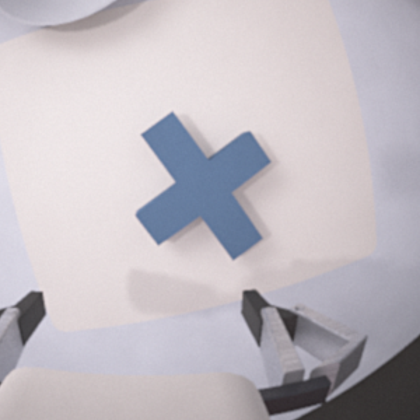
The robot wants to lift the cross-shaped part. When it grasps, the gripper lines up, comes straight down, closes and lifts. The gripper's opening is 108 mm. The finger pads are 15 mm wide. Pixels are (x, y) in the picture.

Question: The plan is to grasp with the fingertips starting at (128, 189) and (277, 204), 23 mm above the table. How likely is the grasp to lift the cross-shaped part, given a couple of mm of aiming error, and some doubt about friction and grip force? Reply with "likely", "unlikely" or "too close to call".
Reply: unlikely
